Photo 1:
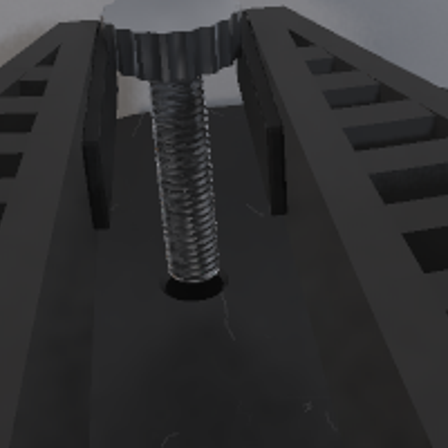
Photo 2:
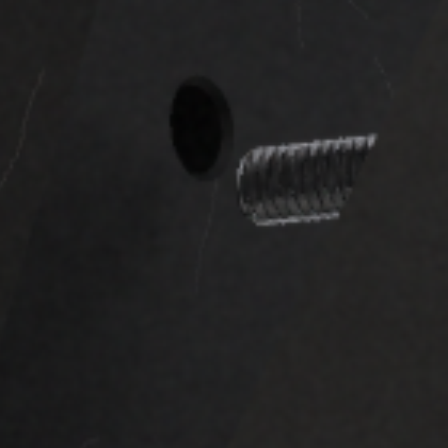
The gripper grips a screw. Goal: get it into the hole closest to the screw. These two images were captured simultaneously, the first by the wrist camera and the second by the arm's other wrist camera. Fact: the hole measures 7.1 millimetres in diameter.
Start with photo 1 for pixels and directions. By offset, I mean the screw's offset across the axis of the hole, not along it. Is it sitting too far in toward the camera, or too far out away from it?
Too far in toward the camera
